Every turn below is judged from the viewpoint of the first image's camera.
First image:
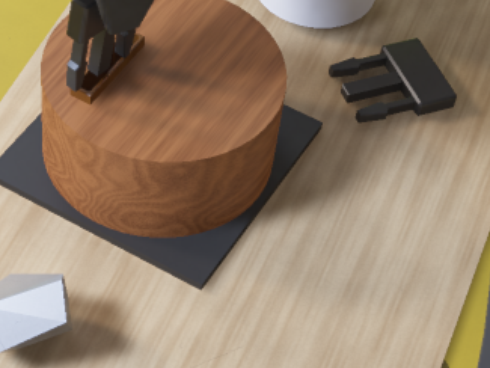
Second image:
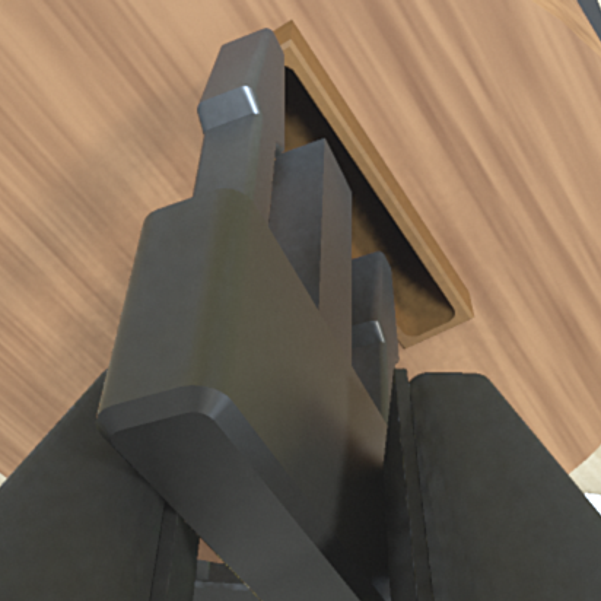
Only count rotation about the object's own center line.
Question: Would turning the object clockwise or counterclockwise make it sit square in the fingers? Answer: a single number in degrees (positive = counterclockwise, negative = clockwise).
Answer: -25

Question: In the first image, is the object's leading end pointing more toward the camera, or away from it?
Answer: Away

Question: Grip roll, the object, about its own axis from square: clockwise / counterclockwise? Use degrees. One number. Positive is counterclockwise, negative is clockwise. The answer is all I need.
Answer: 25
